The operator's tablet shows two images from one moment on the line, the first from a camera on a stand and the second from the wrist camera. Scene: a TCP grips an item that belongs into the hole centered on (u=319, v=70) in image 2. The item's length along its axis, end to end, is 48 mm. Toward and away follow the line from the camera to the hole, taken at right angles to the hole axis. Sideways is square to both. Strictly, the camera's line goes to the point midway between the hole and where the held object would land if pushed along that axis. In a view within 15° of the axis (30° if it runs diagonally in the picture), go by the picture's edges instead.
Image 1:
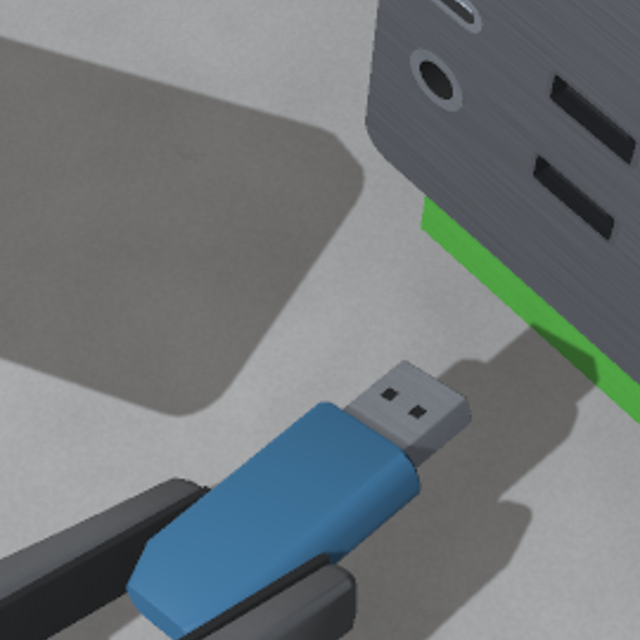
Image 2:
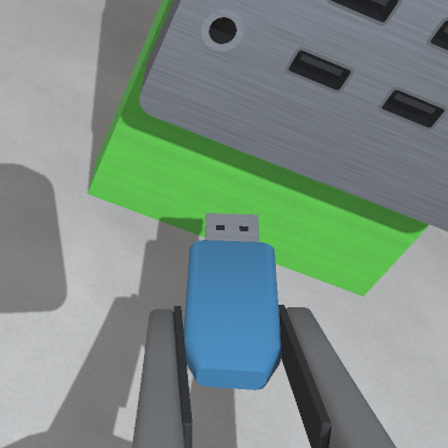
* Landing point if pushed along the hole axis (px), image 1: [518, 323]
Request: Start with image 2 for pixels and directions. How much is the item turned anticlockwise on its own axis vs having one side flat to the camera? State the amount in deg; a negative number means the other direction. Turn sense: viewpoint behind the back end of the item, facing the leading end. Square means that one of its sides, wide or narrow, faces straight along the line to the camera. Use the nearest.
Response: -4
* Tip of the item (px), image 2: [231, 220]
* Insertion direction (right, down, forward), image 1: [0.75, -0.54, 0.39]
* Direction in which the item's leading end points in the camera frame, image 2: [0.15, -0.68, 0.72]
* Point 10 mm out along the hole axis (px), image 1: [515, 244]
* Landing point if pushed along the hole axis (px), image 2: [231, 184]
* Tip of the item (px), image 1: [438, 389]
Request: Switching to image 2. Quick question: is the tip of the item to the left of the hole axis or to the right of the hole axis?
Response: Left
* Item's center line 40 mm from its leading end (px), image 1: [208, 579]
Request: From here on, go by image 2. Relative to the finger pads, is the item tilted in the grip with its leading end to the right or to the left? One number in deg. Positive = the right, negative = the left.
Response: 5
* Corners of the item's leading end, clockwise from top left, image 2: [206, 212], [258, 213], [256, 229], [205, 227]
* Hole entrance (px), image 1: [573, 197]
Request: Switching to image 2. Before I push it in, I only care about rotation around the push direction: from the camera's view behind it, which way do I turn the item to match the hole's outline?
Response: Clockwise
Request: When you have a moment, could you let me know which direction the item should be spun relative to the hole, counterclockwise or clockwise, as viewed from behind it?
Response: Clockwise
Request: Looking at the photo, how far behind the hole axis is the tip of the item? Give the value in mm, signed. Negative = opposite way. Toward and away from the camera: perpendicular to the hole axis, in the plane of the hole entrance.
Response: 27.0
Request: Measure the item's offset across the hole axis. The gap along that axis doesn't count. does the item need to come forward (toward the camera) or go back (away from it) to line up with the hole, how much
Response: forward, 27.0 mm
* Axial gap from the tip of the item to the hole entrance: 14.9 mm
